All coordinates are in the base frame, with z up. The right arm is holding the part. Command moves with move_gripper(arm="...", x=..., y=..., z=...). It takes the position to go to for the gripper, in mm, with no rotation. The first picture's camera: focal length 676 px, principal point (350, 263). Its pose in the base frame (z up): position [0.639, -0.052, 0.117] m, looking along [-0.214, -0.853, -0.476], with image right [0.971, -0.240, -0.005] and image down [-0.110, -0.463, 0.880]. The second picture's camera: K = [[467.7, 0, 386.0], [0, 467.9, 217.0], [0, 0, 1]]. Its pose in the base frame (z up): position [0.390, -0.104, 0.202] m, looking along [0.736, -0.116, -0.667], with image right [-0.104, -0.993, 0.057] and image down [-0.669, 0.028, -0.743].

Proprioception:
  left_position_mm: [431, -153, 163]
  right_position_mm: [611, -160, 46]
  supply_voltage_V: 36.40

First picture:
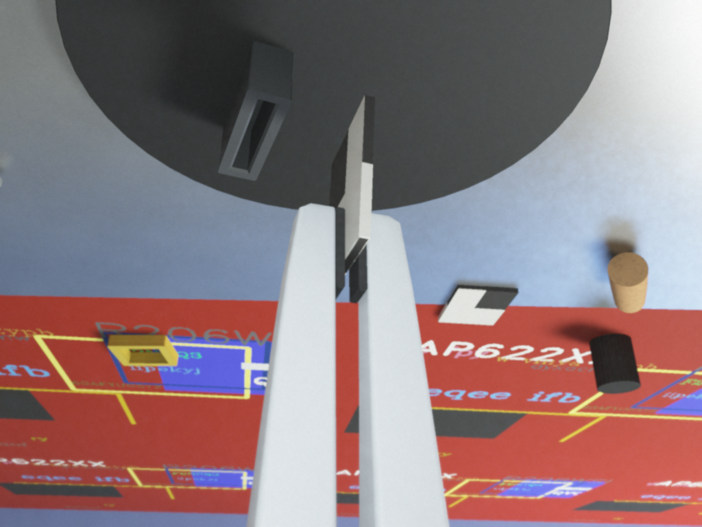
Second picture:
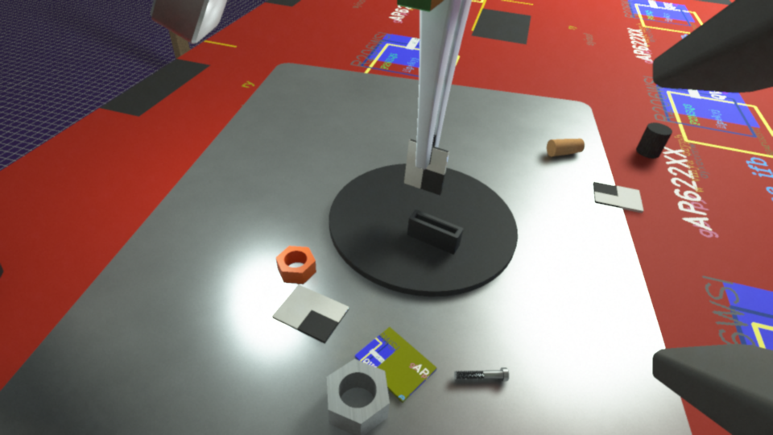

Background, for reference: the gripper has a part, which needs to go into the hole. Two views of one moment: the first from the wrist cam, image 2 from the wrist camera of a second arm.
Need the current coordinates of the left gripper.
[431, -153, 163]
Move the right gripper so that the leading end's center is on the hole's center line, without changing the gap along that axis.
move_gripper(arm="right", x=586, y=-165, z=46)
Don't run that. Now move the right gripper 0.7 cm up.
move_gripper(arm="right", x=611, y=-160, z=53)
